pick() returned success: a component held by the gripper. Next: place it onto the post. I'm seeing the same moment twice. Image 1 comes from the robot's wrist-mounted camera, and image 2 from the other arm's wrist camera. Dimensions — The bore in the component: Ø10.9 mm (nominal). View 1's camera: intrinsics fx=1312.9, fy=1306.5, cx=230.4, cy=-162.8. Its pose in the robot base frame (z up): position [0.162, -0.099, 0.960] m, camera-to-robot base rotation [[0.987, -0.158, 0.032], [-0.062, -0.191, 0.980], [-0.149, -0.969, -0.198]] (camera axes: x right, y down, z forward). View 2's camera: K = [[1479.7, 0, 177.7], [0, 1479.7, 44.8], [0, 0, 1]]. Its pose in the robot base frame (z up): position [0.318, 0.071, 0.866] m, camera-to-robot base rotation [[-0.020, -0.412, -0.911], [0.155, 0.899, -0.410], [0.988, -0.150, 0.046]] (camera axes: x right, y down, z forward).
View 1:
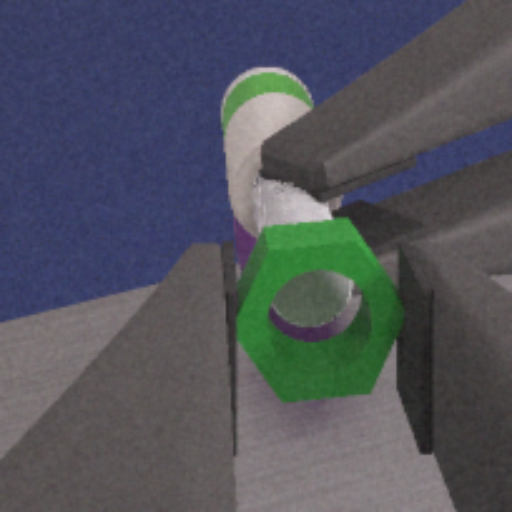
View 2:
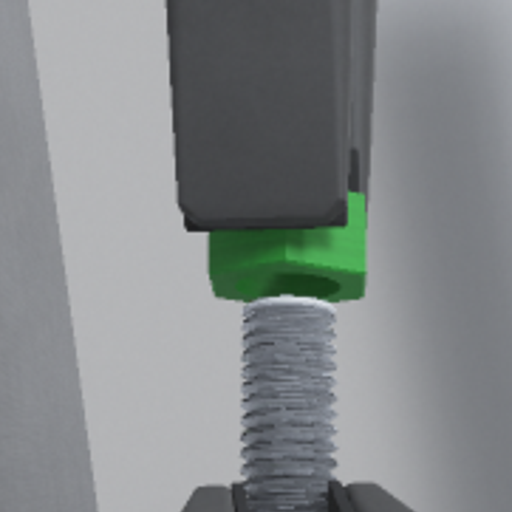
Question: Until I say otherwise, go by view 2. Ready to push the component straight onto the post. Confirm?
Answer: Yes. It's lined up and straight, so guide it straight on.
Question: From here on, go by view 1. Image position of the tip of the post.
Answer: [309, 285]
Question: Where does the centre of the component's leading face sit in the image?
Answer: [311, 293]
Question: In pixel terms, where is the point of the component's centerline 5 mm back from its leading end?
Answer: [316, 309]
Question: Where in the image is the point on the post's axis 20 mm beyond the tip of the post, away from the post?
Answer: [327, 358]
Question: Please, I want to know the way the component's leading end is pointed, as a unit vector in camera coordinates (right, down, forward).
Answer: [-0.03, -0.01, 1.00]
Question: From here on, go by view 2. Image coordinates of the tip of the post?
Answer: [288, 307]
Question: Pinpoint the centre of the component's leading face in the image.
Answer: [288, 287]
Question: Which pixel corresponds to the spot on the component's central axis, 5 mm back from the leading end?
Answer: [287, 240]
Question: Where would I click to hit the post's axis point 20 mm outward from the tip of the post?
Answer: [288, 127]
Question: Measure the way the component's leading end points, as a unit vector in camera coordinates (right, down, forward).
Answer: [-0.03, 0.91, -0.41]
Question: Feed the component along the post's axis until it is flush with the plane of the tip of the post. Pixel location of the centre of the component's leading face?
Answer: [288, 307]
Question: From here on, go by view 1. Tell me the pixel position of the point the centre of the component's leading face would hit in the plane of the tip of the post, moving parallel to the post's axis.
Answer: [310, 286]
